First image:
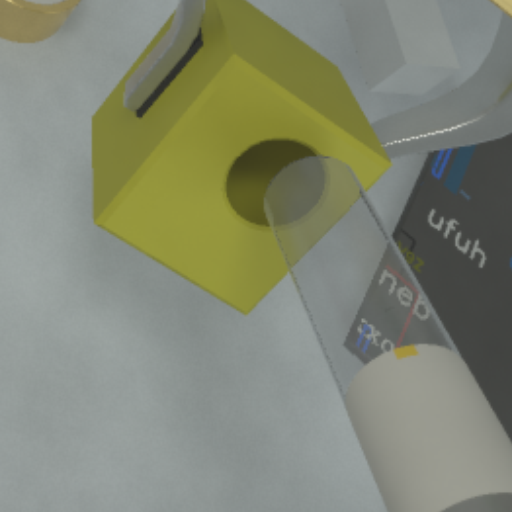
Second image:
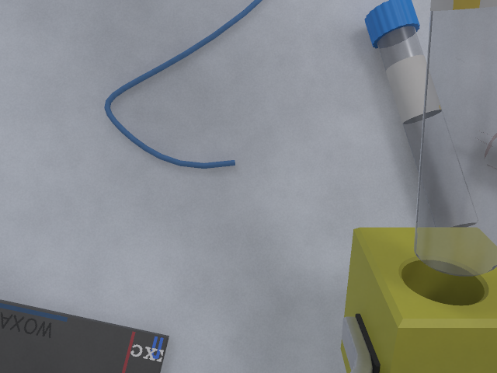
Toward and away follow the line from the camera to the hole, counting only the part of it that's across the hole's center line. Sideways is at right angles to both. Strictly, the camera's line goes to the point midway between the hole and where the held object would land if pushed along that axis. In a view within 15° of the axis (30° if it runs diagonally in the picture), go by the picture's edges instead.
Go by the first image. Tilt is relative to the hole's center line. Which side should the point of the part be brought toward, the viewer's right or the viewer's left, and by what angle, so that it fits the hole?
The viewer's right, 2.9°
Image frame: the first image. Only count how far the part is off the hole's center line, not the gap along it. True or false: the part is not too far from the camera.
True
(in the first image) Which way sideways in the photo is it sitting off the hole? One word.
right
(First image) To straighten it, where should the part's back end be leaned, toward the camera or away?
It should be leaned toward the camera.
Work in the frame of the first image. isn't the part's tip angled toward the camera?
yes
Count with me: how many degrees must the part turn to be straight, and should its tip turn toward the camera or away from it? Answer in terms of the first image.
4.5 degrees, away from the camera.
